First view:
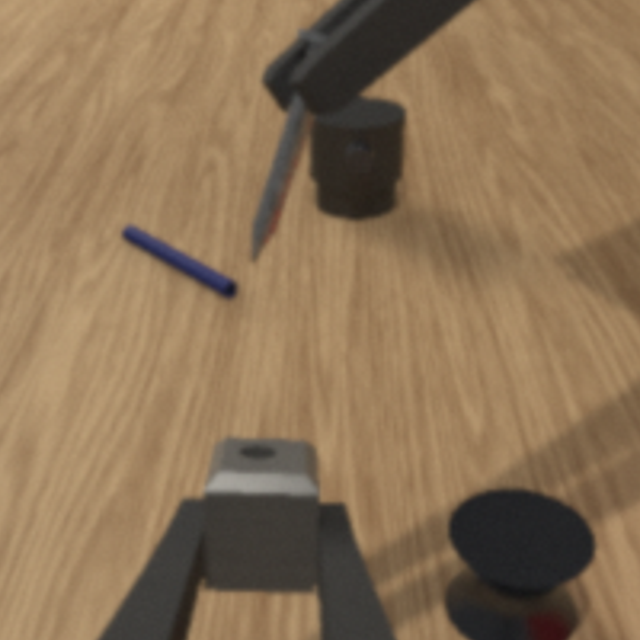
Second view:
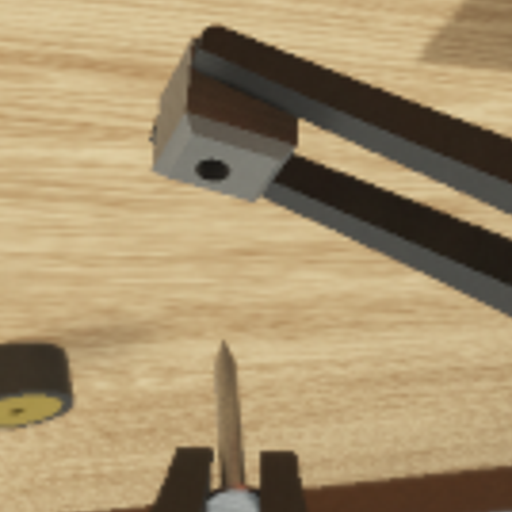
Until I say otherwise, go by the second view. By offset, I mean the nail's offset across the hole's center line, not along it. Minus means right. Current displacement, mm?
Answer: -3.1 mm
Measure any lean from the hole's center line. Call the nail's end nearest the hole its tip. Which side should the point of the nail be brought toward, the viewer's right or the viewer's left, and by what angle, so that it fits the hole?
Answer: The viewer's right, 5°
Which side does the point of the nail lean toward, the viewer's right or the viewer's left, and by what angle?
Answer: The viewer's left, 5°
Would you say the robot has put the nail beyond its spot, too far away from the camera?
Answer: Yes
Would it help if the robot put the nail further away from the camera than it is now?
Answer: No
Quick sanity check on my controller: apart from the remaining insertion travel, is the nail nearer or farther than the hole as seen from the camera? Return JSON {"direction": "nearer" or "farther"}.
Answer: {"direction": "farther"}
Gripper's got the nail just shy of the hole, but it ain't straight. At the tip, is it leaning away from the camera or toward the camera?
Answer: Away
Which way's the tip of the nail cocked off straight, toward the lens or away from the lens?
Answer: Away
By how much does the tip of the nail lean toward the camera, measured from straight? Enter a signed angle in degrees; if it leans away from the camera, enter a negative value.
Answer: -16°
